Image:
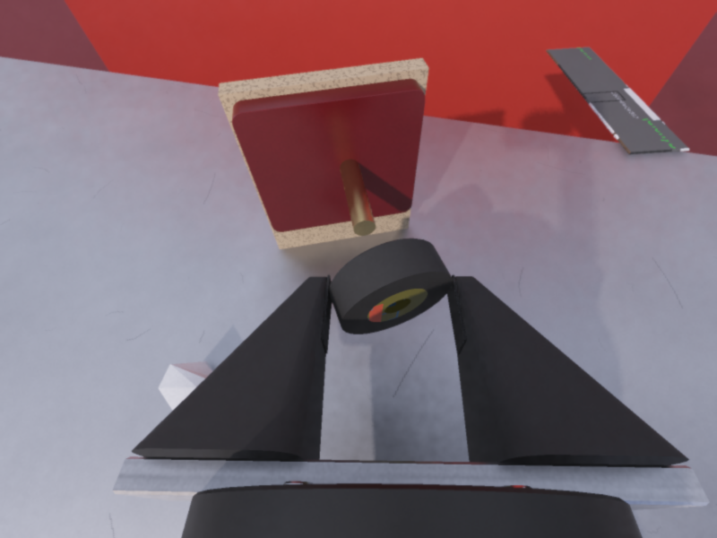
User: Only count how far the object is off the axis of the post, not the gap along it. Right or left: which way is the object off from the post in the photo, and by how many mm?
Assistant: Right, 2.0 mm
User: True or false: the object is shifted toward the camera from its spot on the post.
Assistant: True
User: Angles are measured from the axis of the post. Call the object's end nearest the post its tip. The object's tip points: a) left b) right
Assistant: a
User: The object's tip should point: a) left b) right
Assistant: b
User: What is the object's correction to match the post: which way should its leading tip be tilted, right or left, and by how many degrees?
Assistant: Right, 9 degrees
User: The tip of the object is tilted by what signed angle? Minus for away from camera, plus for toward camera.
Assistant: +6°
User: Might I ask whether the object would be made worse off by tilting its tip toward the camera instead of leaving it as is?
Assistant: Yes
